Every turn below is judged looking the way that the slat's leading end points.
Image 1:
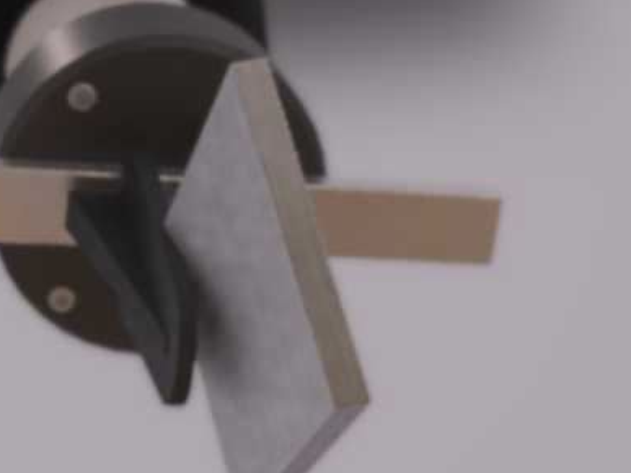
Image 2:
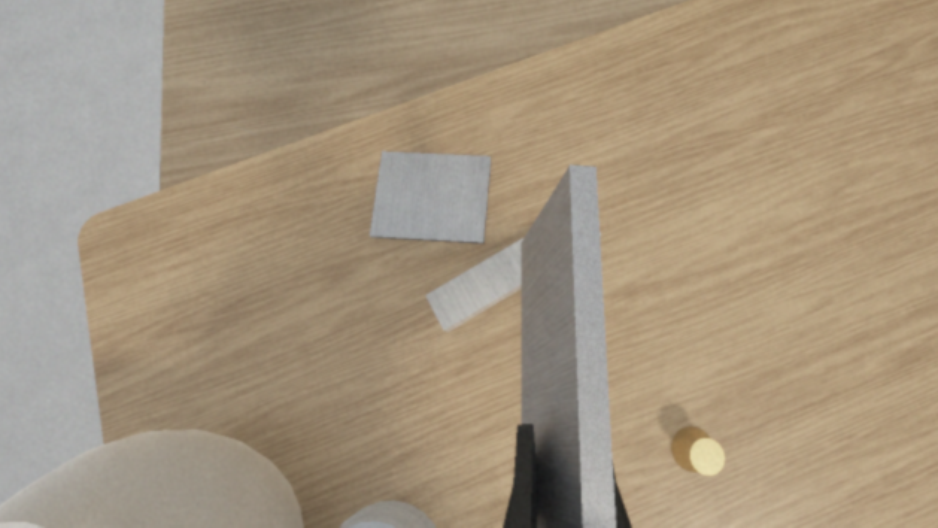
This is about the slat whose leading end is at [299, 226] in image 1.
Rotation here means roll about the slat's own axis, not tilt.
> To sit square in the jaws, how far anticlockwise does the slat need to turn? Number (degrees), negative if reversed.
14

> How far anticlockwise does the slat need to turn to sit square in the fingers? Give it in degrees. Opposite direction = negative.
14
